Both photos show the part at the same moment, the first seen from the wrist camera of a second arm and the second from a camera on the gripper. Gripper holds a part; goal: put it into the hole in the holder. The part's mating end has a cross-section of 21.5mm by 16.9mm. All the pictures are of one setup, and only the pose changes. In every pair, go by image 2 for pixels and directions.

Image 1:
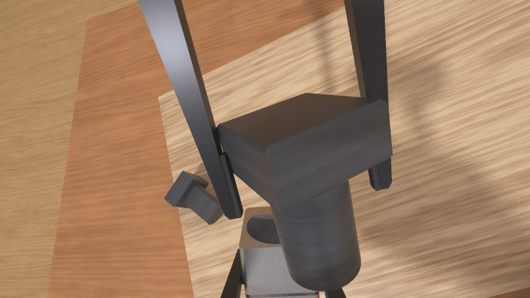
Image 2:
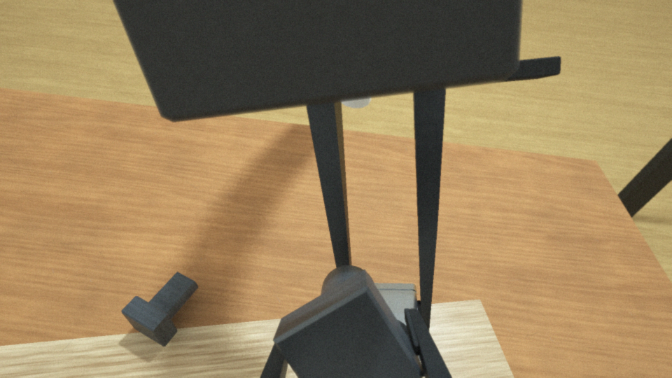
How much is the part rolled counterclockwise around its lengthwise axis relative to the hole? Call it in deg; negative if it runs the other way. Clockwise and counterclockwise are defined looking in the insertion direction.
28.1
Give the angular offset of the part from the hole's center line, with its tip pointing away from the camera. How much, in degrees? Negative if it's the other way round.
5.2
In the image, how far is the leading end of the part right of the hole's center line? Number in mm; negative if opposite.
-18
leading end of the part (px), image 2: (348, 291)
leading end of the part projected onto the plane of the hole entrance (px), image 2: (349, 289)
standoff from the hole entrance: 2 mm

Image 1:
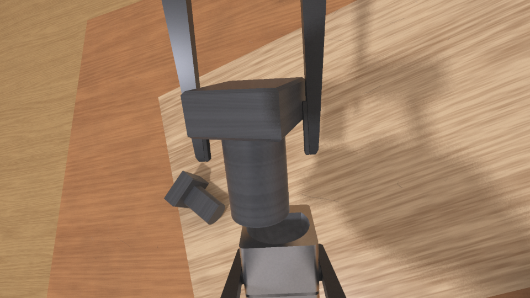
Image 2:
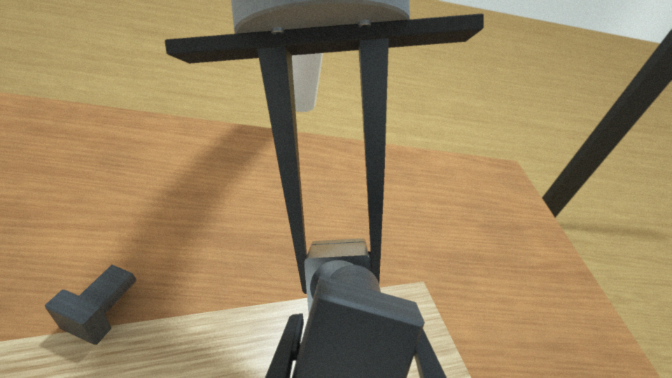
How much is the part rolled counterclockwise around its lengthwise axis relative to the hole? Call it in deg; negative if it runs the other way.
-19.3
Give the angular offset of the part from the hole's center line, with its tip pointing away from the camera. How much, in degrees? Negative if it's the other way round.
0.0
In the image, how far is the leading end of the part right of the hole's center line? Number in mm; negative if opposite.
6
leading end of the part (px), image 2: (352, 291)
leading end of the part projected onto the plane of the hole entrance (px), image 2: (352, 284)
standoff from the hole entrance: 7 mm

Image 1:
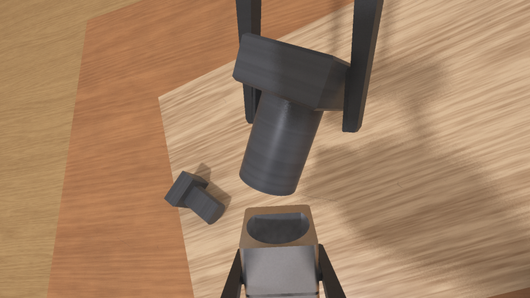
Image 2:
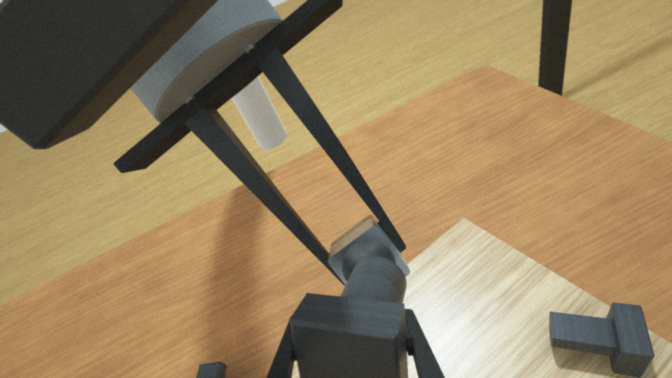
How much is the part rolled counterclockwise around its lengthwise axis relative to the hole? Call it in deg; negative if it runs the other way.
-33.9
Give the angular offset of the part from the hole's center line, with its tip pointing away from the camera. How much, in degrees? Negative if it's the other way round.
-9.5
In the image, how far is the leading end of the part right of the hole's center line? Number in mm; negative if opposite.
3
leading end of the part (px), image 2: (379, 280)
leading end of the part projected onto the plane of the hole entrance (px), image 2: (375, 265)
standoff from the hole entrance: 18 mm

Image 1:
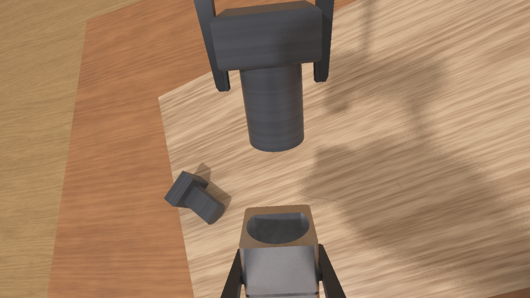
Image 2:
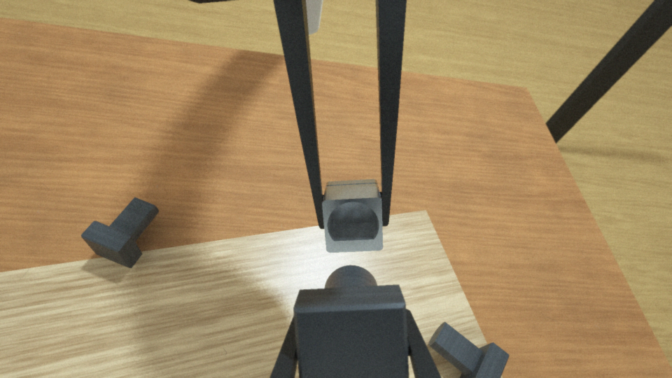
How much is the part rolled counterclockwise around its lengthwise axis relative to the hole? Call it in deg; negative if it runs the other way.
0.3
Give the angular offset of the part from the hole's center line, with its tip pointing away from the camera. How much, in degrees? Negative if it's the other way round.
12.6
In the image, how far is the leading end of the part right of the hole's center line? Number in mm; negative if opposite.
-1
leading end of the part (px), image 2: (351, 291)
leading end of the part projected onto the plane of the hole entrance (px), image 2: (351, 253)
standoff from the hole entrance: 30 mm
